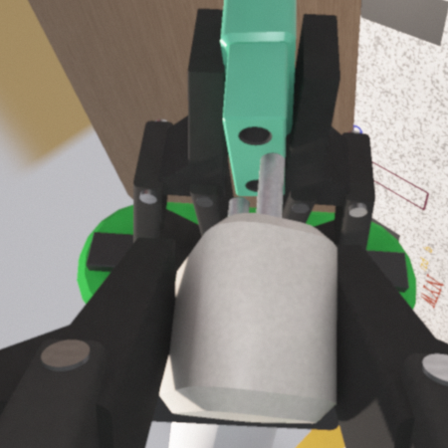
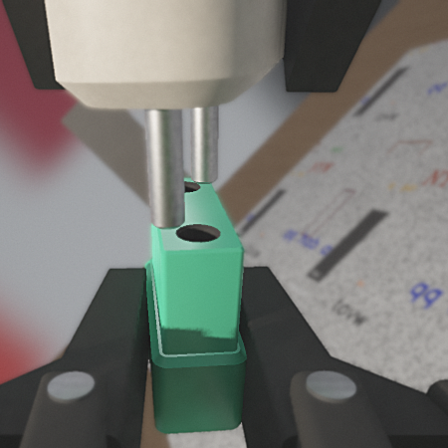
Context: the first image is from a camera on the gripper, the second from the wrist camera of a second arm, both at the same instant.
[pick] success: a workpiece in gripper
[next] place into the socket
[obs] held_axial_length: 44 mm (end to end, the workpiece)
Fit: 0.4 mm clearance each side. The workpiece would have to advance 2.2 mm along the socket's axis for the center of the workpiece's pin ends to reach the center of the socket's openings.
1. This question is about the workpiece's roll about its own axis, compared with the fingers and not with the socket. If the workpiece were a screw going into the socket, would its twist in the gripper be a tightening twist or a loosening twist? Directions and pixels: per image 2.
It would be a tightening twist of 17.4 degrees.
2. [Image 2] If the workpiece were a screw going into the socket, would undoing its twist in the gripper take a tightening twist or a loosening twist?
It would take a loosening twist of 17.4 degrees.
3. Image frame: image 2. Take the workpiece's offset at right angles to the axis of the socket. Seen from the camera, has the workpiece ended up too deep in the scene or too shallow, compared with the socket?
Too shallow
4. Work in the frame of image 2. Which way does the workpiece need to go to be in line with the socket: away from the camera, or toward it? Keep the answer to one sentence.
It needs to go away from the camera.
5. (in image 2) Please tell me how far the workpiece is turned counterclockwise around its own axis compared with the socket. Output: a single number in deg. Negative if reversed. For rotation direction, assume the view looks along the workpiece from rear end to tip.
-22.6
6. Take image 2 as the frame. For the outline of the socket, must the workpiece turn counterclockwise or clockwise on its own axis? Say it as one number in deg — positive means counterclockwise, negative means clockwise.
22.6
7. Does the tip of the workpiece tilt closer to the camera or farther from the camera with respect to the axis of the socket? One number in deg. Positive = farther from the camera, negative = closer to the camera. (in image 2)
-1.4
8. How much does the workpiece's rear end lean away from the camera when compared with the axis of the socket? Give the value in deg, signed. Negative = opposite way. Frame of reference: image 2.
1.4
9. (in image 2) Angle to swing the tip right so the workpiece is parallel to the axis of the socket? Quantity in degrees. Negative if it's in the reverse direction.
-1.9
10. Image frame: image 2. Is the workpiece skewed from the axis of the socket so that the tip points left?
no
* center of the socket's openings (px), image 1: [257, 163]
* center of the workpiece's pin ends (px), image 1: [254, 180]
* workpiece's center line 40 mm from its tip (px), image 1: [237, 391]
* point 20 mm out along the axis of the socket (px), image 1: [253, 261]
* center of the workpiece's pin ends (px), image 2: [188, 200]
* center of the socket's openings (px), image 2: [189, 207]
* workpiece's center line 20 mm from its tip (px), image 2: [185, 46]
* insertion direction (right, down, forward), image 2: [0.02, 0.88, 0.48]
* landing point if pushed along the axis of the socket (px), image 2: [188, 214]
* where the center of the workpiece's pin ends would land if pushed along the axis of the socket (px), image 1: [255, 171]
